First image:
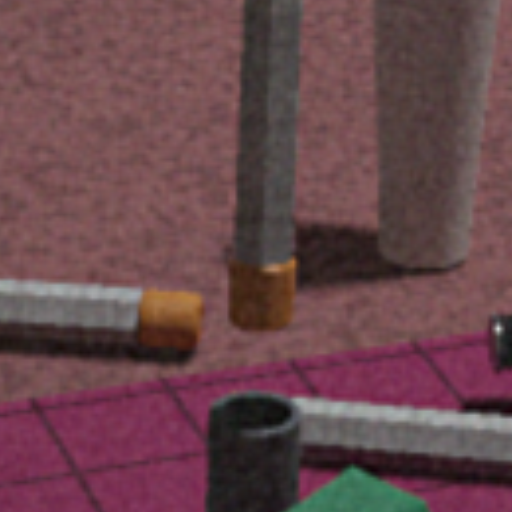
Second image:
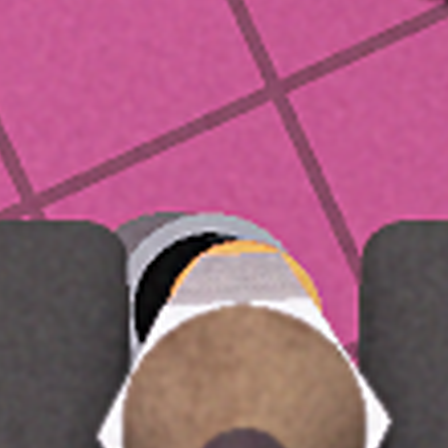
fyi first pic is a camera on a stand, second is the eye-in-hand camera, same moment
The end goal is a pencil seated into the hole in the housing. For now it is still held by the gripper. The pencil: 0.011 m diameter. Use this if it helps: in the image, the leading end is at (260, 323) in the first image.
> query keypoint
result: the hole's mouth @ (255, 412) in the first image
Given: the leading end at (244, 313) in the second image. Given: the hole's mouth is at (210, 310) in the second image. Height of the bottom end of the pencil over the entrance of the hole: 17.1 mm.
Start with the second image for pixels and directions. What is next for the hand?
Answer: Tilt the pencil's back end 7° right, pivoting on its leading end. Move the pencil 0.7 mm left. Then push it straight in.

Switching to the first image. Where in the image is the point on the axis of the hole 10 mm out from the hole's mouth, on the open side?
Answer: (256, 359)

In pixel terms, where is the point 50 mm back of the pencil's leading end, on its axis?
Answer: (271, 36)

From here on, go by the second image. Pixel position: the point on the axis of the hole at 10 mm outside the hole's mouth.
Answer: (224, 316)

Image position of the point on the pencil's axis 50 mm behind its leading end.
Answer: (244, 354)

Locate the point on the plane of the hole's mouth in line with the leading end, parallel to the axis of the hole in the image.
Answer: (218, 305)

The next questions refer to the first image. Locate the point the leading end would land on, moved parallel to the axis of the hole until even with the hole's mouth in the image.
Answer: (257, 414)
